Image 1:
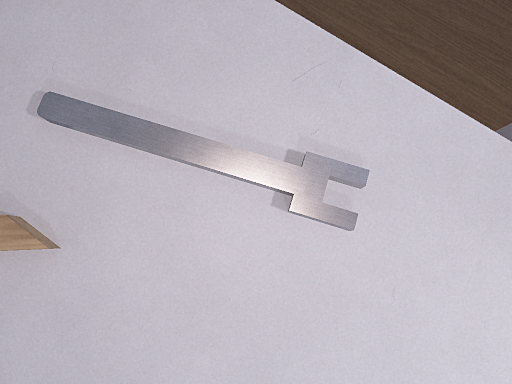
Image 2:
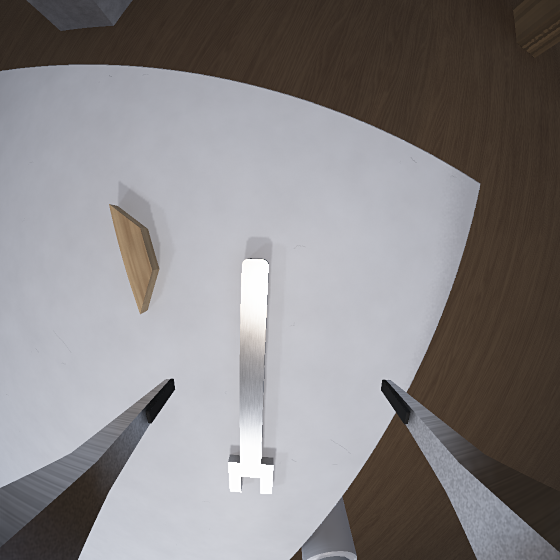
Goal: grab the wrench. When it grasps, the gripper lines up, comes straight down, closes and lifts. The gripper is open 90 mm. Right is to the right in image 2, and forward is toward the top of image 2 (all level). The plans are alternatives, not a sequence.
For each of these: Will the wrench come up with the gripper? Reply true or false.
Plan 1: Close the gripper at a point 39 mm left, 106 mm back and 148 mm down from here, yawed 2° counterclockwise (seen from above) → true
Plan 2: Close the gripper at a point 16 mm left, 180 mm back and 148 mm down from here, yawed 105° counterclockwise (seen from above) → false
